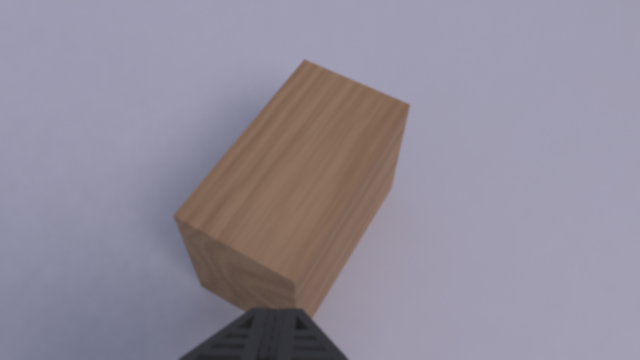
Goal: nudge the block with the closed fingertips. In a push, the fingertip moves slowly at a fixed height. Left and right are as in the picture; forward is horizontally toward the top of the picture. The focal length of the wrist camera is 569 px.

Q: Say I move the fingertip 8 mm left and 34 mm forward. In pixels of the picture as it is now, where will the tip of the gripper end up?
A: [256, 212]

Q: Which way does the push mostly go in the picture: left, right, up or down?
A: up

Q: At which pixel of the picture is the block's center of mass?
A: [301, 199]

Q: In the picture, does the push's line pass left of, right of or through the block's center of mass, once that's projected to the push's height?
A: Left of it

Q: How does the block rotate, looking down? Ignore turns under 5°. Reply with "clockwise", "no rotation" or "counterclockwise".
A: clockwise
